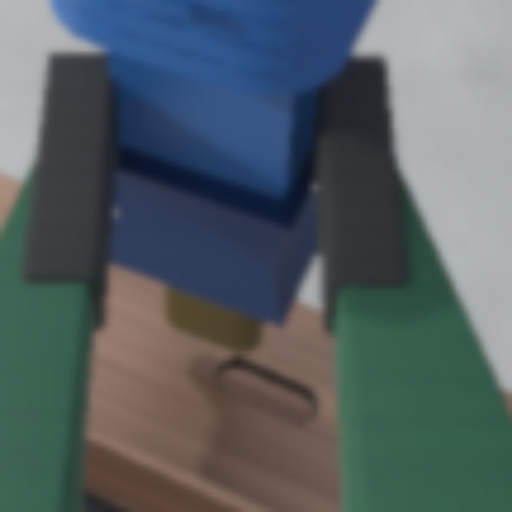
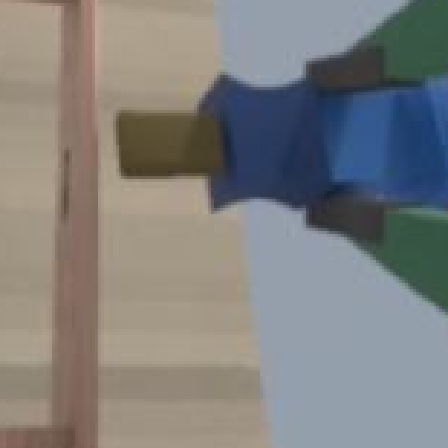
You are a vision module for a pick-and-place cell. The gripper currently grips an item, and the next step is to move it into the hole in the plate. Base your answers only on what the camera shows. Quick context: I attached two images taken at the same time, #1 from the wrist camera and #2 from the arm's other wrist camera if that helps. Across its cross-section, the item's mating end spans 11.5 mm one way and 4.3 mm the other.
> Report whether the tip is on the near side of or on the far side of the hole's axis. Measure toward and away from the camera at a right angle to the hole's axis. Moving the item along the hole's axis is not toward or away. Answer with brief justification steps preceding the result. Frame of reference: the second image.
The second image: tip at [119, 144], hole at [84, 184]
The first image: tip at [213, 327], hole at [267, 389]
Let g be the gap along the axis, d the offset away from the second image's camera, and s the offset downward in the second image
s ≈ -6.7 mm
In the second image it looks 5.2 mm out along the axis: 0.99 g - 0.14 d = 5.2
In the first image it looks 5.0 mm out along the axis: 0.44 g + 0.87 d + 0.2 s = 5.0
Solving: g = 5.9 mm, d = 4.3 mm
So: Far side

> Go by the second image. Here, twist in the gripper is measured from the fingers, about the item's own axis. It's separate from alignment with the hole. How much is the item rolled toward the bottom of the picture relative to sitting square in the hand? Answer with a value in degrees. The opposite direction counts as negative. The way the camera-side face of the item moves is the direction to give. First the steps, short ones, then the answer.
Across its tip, its midline runs from [116, 113] to [122, 176]
Square in the fingers, that would run from [119, 110] to [119, 178]
So it's rolled about 23° toward the top of the picture
So: -23

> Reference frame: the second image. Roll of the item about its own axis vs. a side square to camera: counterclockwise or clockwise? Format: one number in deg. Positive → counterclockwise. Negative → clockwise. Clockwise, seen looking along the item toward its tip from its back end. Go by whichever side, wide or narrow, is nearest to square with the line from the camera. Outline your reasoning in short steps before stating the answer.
Across its tip, its midline runs from [116, 113] to [122, 176]
Square to the camera, that would run from [119, 110] to [119, 178]
So it's rolled about 23° clockwise
So: -23

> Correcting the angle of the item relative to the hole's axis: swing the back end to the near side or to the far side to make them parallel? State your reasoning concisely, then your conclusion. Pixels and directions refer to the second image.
Tip at [119, 144]
50 mm back along its center line: [394, 144]
If it were straight, that would be at [401, 164]
The difference has a component of 8.0 px to the far side
At about 3.08 px/mm, that's 8.0 / 3.08 = 2.6 mm
Its back end leans asin(2.6 / 50) = 3° that way, so its tip points to the near side
So: Near side
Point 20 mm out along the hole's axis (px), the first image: [289, 302]
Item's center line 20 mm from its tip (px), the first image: [214, 221]
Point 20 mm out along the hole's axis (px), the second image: [209, 192]
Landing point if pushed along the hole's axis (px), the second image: [83, 141]
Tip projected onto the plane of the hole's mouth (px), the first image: [209, 351]

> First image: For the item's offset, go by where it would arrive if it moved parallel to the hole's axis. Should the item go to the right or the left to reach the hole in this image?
The right

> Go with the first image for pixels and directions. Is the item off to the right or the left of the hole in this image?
The left

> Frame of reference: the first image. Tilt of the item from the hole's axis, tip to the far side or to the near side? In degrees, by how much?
2° to the near side

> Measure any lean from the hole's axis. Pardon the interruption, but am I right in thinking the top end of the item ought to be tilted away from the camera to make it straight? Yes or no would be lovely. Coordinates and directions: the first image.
No
